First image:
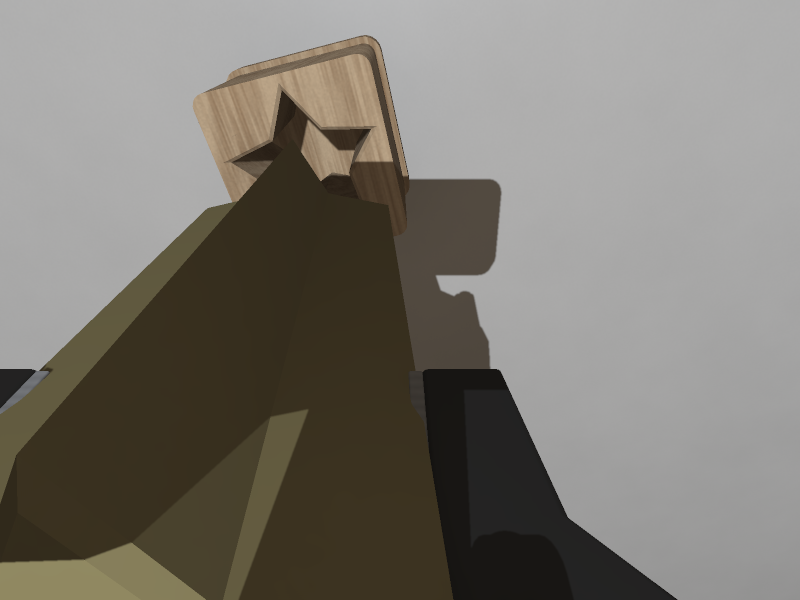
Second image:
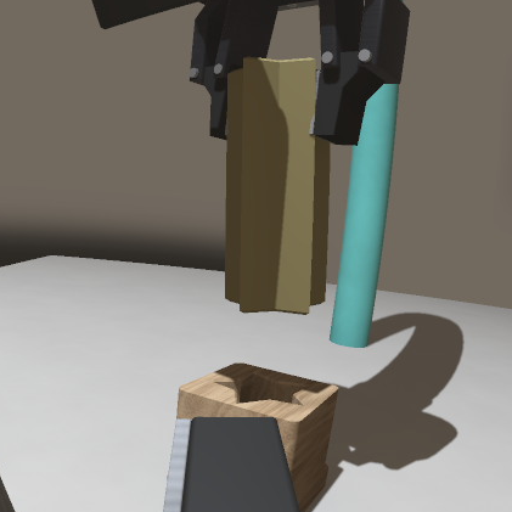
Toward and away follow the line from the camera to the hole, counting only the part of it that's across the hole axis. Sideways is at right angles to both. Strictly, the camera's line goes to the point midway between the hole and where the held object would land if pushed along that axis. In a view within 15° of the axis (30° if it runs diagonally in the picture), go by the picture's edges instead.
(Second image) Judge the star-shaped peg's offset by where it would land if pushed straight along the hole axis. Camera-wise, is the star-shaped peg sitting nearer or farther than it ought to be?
farther
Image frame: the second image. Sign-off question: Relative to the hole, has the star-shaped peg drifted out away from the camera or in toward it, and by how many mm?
Out away from the camera, 6.4 mm
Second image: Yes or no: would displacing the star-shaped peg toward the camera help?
Yes
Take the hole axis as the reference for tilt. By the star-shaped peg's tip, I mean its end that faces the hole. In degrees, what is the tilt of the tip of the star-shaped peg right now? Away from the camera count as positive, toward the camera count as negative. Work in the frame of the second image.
+2°
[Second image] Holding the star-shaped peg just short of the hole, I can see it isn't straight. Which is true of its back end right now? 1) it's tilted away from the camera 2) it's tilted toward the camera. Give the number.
2
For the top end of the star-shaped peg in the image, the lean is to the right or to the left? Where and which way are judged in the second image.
left
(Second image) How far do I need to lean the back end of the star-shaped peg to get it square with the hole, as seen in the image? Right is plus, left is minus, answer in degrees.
5°
